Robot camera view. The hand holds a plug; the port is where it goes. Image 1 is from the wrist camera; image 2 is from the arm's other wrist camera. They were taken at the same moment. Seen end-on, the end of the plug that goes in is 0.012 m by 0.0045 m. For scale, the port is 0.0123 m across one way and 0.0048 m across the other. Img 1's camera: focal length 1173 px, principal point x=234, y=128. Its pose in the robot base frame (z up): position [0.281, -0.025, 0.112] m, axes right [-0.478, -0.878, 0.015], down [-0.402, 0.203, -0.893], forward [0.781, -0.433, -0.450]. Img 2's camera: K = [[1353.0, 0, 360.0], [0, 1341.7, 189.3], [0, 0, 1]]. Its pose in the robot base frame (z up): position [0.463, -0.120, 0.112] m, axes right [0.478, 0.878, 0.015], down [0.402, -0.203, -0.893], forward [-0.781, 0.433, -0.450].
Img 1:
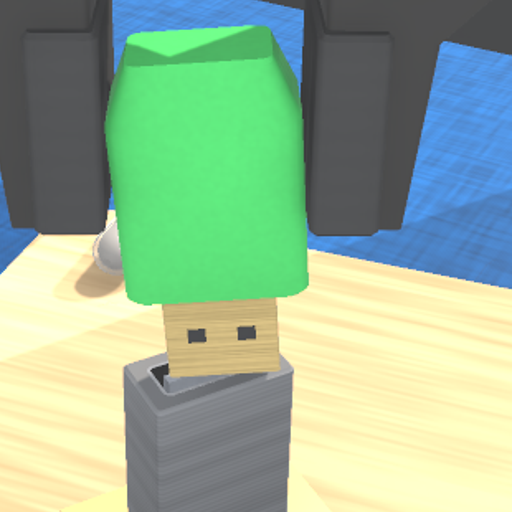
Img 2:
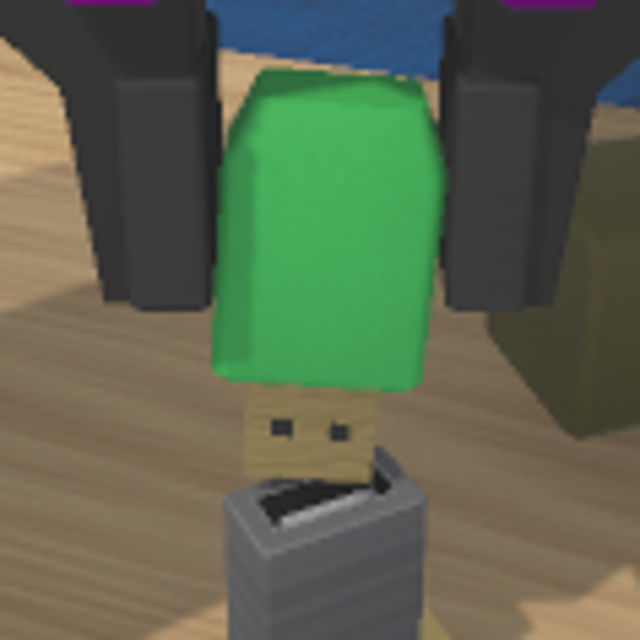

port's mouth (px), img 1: x=208, y=365
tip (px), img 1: x=225, y=362
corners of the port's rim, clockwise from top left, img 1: x=149, y=369, x=246, y=338, x=267, y=361, x=167, y=394
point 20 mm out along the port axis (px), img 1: x=209, y=211
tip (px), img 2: x=306, y=466
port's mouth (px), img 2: x=325, y=494
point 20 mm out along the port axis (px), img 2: x=326, y=313
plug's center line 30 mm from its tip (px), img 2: x=332, y=178
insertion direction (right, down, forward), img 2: [-0.02, 0.89, 0.45]
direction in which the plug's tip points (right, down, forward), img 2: [-0.09, 0.91, 0.41]
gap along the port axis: 2 mm
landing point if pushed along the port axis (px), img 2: x=306, y=482
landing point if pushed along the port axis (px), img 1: x=224, y=376
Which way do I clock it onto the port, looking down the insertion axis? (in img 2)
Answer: Counterclockwise
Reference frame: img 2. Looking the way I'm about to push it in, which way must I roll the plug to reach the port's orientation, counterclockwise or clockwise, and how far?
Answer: Counterclockwise, 28°.
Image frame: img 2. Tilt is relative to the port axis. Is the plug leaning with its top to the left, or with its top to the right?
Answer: Top to the right
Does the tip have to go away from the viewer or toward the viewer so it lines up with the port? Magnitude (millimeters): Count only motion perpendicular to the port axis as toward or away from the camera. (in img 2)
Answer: toward, 2 mm
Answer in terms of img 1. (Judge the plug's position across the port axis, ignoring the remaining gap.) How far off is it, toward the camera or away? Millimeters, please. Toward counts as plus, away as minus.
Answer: +2 mm
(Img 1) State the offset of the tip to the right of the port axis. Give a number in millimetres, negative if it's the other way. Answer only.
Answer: 2
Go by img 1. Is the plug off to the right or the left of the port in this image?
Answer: The right
